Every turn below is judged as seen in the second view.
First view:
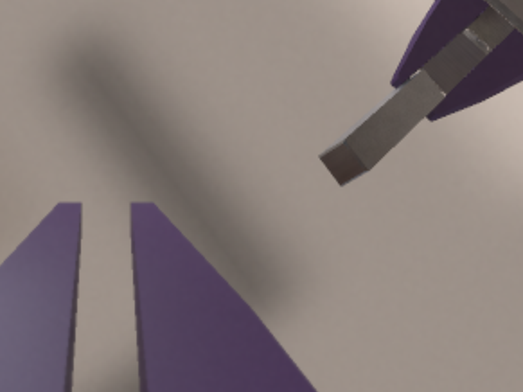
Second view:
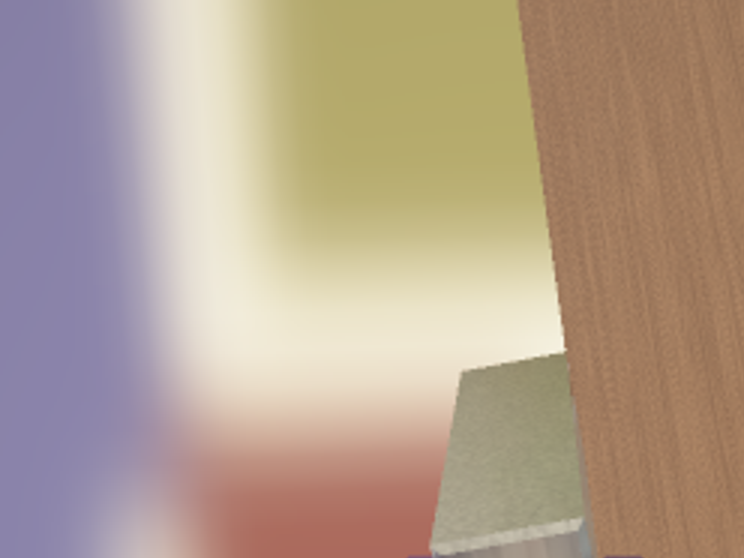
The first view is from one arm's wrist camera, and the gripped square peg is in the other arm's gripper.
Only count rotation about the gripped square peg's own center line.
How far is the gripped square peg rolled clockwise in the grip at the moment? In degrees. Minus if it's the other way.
-11.0

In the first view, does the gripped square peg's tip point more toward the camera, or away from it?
Toward

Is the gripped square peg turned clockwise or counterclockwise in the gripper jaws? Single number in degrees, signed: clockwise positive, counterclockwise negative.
-11.0
